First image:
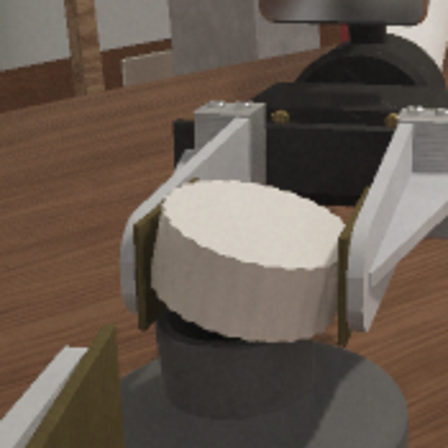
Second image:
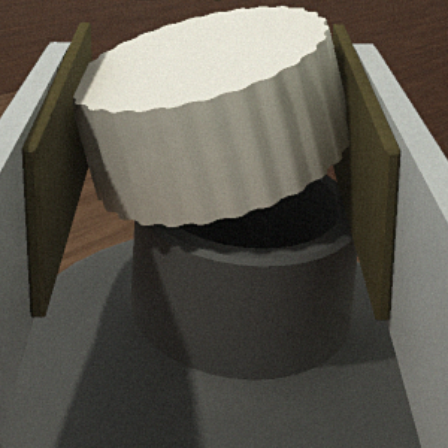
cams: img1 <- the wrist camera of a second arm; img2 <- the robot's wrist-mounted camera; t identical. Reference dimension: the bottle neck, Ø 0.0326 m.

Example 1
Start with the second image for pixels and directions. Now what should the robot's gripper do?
Swing the held cap's upper end 17.1 degrees to the right, pivoting on its lower end. Move the held cap 4.0 mm to the right and 2.1 mm nearer to the camera. Then guide it straight on.
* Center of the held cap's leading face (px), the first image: [244, 290]
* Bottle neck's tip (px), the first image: [231, 311]
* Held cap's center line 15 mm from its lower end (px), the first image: [259, 224]
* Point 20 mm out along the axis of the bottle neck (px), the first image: [221, 220]
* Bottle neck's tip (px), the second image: [247, 197]
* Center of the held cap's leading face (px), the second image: [223, 151]
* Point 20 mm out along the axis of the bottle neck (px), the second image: [256, 65]
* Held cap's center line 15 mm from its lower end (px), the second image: [198, 56]
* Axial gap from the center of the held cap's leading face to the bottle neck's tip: 5.8 mm
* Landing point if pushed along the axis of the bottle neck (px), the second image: [220, 188]
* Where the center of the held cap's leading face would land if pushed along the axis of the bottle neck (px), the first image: [246, 316]
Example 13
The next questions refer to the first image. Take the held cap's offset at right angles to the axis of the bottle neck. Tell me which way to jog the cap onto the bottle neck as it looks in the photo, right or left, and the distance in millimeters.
Left, 3.0 millimeters
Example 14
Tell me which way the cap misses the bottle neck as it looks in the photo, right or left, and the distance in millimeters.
Right, 3.0 millimeters
